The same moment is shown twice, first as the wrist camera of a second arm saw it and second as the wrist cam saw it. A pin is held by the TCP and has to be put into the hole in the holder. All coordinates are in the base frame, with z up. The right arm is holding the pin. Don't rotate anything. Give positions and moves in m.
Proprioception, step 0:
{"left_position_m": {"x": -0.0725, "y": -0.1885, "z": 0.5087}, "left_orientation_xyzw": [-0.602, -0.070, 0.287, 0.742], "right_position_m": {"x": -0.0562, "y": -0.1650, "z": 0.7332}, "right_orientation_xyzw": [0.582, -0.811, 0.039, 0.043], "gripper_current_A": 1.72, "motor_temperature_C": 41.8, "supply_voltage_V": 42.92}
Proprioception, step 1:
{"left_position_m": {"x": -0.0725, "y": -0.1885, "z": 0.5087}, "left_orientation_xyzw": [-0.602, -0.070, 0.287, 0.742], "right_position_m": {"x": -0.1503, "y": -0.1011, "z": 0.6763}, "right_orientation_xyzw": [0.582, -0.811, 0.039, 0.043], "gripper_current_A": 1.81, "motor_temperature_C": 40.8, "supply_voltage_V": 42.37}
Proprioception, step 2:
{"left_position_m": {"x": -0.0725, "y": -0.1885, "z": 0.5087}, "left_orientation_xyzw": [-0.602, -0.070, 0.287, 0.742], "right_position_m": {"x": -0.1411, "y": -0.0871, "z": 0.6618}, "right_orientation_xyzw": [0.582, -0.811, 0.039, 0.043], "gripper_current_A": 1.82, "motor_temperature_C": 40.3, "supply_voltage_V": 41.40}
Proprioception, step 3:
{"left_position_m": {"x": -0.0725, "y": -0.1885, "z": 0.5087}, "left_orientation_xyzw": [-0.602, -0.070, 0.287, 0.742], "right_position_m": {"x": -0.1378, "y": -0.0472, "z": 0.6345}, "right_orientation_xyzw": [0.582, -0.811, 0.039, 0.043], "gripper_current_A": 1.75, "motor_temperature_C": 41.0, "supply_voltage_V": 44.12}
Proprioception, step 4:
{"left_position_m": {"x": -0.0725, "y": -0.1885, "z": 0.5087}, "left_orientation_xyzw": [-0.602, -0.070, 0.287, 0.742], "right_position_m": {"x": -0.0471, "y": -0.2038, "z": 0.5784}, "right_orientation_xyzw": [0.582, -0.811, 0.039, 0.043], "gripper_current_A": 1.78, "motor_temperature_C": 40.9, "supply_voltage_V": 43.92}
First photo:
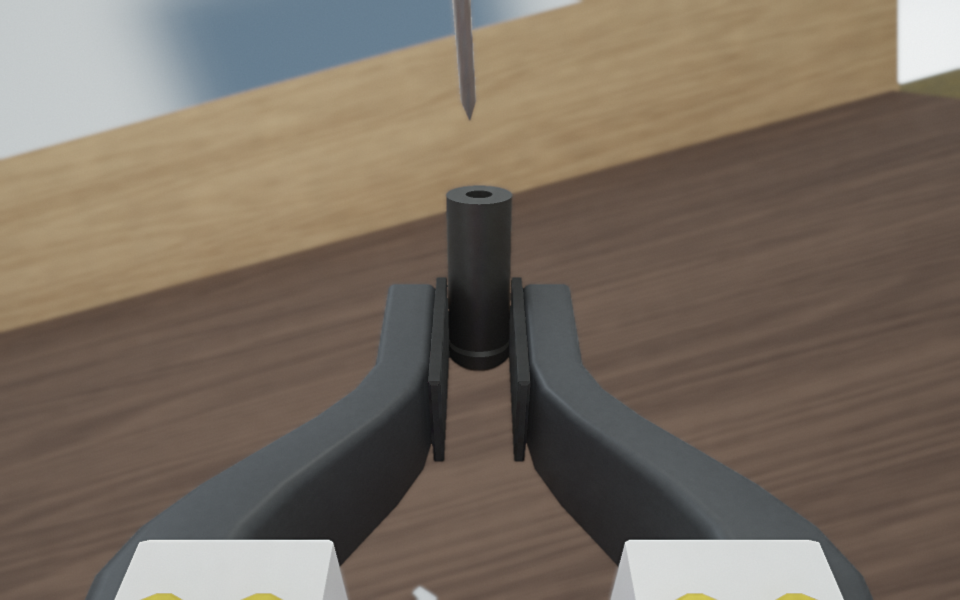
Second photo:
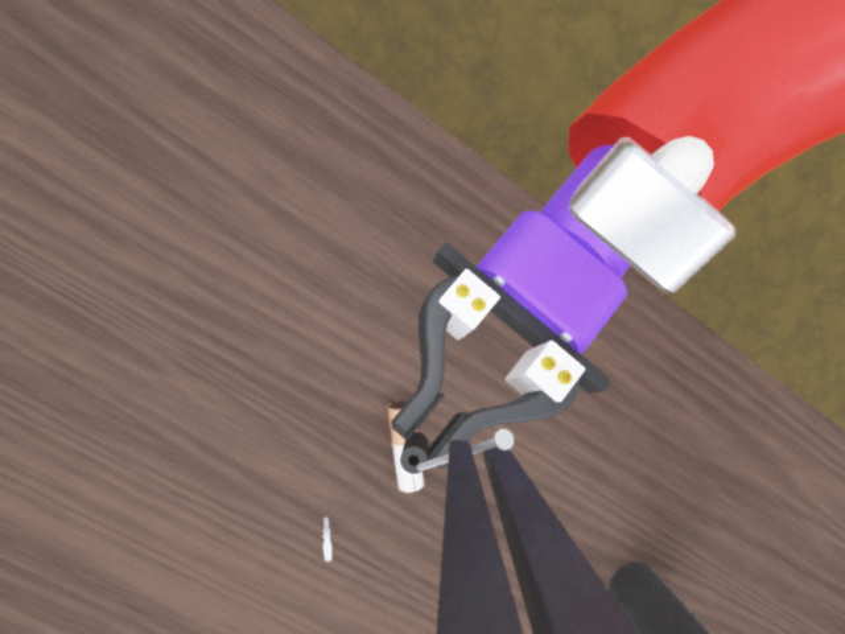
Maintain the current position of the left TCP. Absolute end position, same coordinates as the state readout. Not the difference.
{"x": -0.0725, "y": -0.1885, "z": 0.5087}
